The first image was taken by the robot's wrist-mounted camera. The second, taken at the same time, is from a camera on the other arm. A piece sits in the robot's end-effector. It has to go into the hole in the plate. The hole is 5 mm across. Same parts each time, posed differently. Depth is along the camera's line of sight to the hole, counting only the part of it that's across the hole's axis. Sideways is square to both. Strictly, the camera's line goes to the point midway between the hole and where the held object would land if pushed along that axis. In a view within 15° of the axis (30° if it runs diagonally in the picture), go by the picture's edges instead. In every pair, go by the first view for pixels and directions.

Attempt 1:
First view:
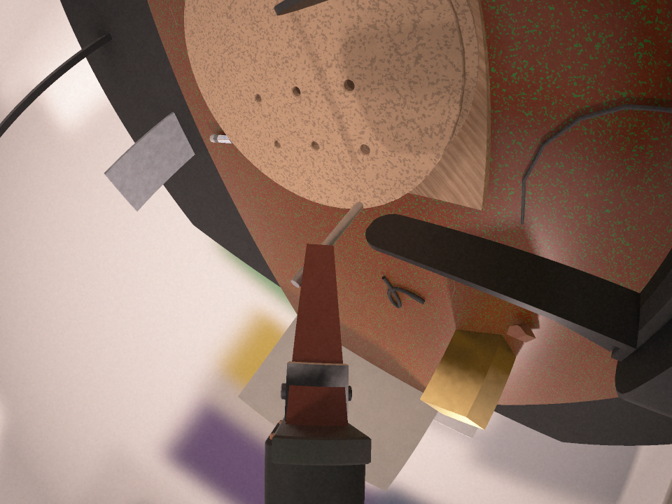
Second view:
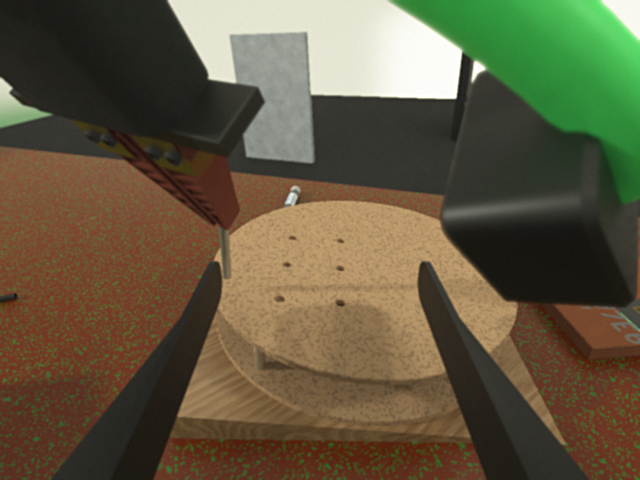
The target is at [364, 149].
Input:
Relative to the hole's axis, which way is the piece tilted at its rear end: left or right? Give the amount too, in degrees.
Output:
1° right

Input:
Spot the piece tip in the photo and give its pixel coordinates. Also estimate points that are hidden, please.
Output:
[361, 203]

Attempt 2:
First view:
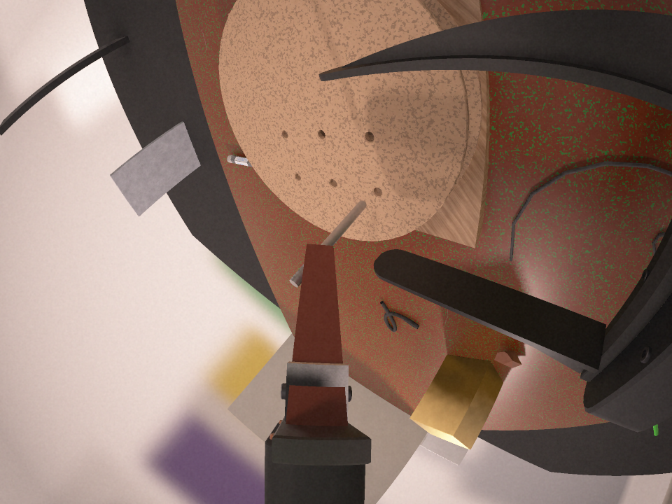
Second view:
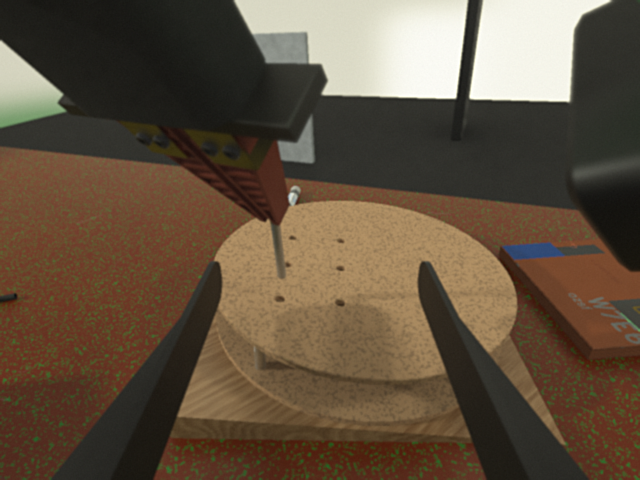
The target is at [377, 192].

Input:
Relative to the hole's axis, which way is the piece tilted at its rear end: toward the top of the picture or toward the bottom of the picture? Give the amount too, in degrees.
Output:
5° down

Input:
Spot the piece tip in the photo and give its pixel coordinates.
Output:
[364, 202]

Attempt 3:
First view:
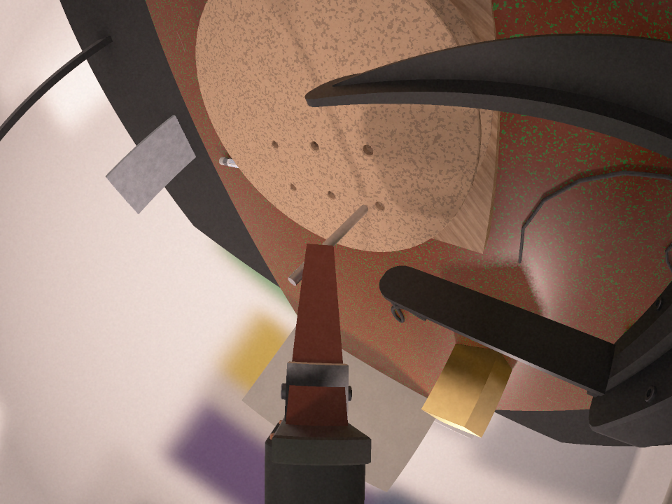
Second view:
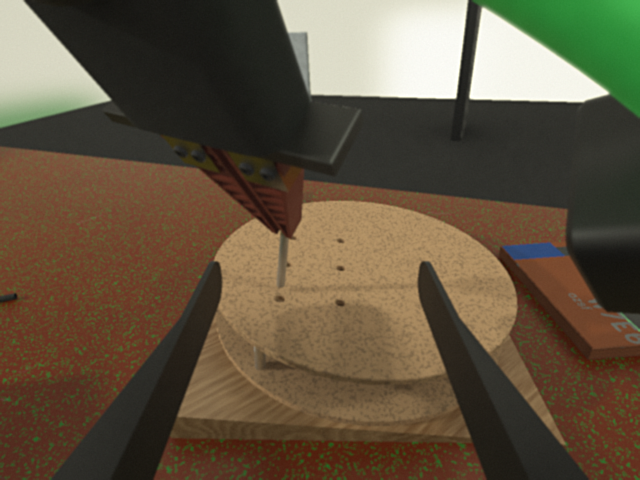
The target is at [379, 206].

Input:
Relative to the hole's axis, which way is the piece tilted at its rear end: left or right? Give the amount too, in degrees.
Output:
3° left

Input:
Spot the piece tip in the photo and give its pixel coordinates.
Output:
[366, 206]
